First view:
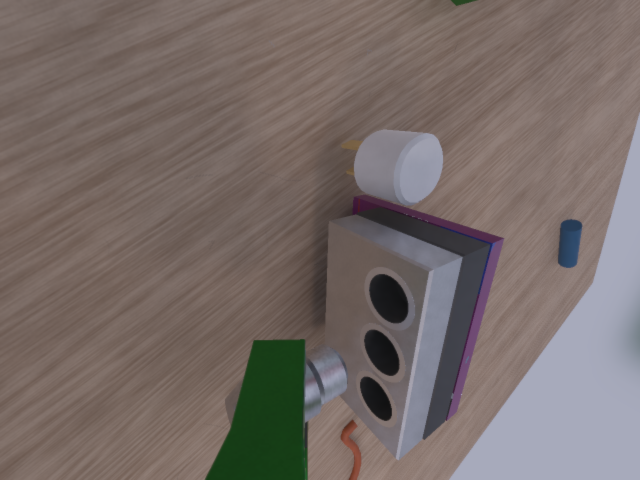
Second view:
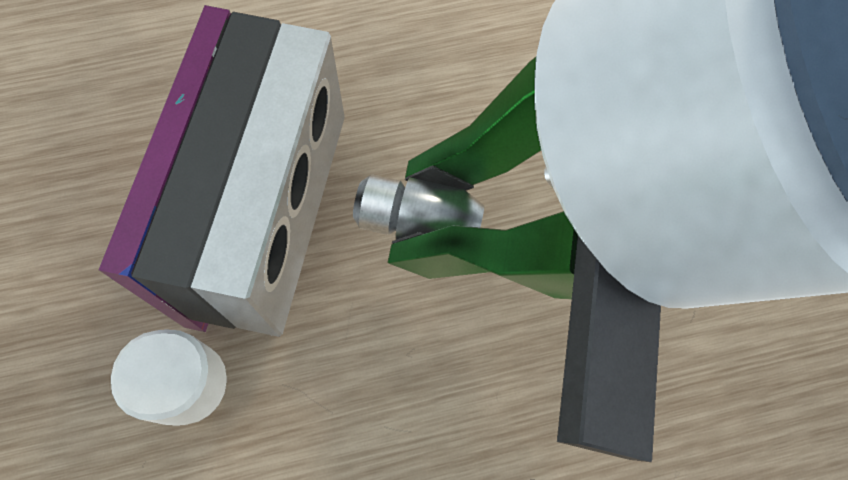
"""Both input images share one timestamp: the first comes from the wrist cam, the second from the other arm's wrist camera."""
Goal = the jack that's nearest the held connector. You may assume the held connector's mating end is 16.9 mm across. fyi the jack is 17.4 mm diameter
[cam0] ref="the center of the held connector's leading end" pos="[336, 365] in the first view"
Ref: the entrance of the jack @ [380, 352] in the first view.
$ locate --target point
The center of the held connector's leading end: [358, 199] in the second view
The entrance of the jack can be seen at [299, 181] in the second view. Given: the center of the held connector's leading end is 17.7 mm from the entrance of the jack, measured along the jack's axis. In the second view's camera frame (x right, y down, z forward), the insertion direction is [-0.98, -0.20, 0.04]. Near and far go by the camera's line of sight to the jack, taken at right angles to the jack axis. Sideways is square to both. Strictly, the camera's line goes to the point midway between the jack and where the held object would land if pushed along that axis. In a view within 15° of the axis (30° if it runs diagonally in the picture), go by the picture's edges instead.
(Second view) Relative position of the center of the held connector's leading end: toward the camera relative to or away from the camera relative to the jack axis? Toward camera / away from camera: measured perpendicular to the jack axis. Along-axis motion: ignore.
Away
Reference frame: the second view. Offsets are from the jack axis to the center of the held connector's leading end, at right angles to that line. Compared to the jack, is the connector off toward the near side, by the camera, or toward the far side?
Toward the far side, 4 mm.
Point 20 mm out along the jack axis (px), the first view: [339, 376]
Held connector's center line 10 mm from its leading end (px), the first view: [313, 377]
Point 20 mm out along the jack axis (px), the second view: [364, 194]
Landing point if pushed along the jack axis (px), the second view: [301, 188]
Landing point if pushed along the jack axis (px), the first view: [373, 344]
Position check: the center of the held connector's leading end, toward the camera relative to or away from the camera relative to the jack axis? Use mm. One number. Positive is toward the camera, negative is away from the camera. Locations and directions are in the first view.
-2
